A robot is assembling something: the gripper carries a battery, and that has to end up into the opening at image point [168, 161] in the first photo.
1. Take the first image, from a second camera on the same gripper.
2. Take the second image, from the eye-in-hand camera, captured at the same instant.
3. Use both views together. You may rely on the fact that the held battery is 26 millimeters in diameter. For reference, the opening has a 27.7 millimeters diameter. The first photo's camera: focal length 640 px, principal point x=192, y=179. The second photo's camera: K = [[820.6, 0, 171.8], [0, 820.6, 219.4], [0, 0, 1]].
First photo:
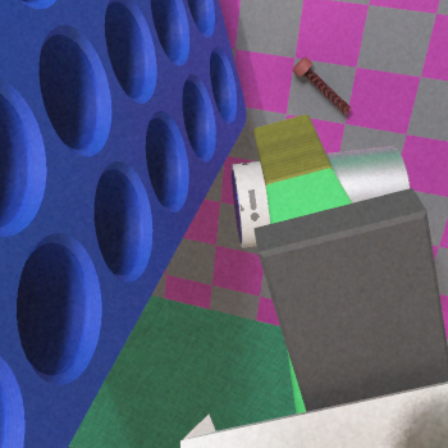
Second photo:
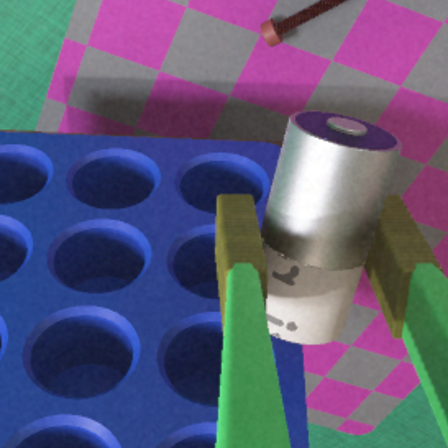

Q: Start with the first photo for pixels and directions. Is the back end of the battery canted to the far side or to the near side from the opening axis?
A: Far side
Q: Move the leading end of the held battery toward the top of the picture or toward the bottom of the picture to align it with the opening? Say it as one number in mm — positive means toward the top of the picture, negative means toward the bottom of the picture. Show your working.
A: Tip at x=236, y=206, opening at x=168, y=161
Gap along the axis ≈ 16.9 mm
Pushed straight in, it lands at x=186, y=211
Its miss has a component of 52.1 px toward the bottom of the picture
Scale that way ≈ 3.19 px/mm
Offset = 52.1 / 3.19 = 16.3 mm
Final answer: 16.3
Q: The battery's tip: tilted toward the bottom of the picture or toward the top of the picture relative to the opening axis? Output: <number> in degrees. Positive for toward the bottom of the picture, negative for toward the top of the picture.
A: -1
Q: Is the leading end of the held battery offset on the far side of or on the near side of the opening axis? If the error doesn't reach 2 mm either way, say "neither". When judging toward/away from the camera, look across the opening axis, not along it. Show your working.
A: The first photo: tip at x=236, y=206, opening at x=168, y=161
The second photo: tip at x=291, y=316, opening at x=216, y=357
Let g be the gap along the axis, d the offset away from the first photo's camera, and s the offset downward in the first photo
s ≈ 16.3 mm
In the first photo it looks 18.6 mm out along the axis: 0.92 g + 0.4 d - 0.02 s = 18.6
In the second photo it looks 11.4 mm out along the axis: 0.61 g + 0.72 d - 0.32 s = 11.4
Solving: g = 16.7 mm, d = 8.9 mm
Final answer: Far side
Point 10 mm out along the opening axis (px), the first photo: x=198, y=157
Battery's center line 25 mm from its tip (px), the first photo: x=316, y=196
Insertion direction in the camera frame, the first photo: [-0.92, 0.12, 0.37]
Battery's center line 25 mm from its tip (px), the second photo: x=317, y=227
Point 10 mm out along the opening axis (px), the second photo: x=217, y=333
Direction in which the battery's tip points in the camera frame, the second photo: [-0.19, 0.89, 0.41]
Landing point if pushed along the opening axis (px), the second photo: x=285, y=357
